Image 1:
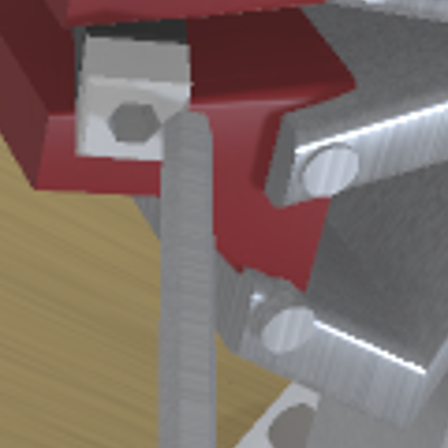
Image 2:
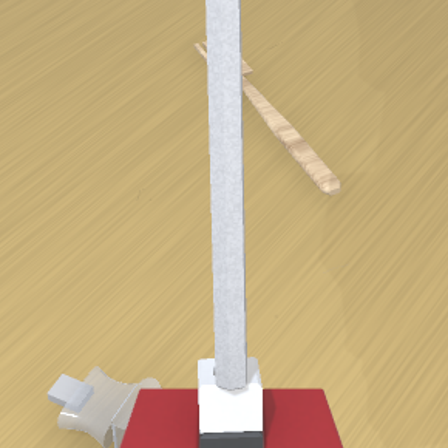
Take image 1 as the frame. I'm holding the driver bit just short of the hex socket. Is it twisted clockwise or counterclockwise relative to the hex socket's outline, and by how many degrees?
Clockwise, 9 degrees.
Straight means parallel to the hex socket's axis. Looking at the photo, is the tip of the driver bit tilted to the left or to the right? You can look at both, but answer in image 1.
To the right.
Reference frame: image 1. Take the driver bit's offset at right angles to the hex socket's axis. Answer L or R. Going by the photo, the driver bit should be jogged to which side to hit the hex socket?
L
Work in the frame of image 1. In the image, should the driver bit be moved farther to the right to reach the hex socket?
No
